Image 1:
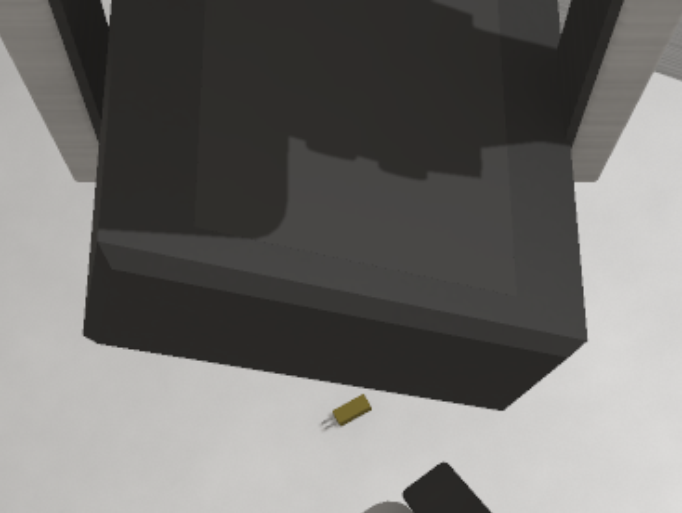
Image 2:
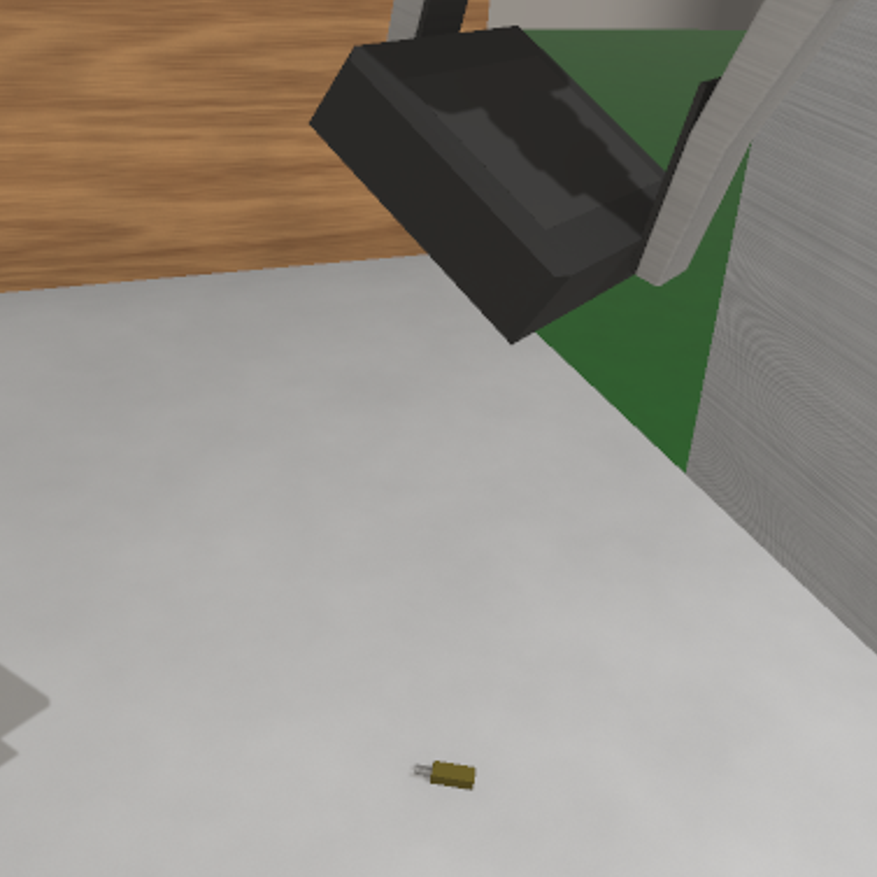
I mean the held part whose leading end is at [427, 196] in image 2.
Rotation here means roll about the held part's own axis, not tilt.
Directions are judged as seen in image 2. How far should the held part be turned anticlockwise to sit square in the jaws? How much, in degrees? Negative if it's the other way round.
20
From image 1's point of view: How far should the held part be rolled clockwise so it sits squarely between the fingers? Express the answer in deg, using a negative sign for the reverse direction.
-20
